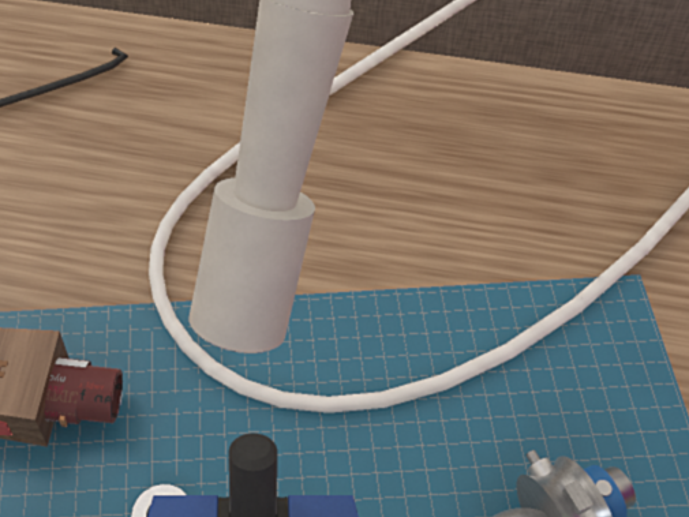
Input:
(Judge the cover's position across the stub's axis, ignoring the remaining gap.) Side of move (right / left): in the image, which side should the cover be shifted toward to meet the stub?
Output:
Right
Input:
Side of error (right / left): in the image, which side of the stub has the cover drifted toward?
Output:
Left
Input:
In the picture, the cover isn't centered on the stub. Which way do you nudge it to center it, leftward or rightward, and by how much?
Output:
Rightward, 2.0 mm
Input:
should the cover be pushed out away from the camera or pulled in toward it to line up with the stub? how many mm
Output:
pulled in toward the camera, 2.0 mm
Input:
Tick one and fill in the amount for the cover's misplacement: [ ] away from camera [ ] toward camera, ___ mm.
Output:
Away from camera, 2.0 mm
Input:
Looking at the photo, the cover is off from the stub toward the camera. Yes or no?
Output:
No
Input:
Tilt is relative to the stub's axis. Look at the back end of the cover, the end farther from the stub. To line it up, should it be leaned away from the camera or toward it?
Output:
Toward it
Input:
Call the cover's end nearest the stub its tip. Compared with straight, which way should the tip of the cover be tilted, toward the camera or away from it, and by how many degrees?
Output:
Away from the camera, 12°
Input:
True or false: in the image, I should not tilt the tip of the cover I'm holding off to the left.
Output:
True
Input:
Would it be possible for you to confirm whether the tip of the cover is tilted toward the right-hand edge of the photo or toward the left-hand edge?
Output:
It is tilted toward the left-hand edge.
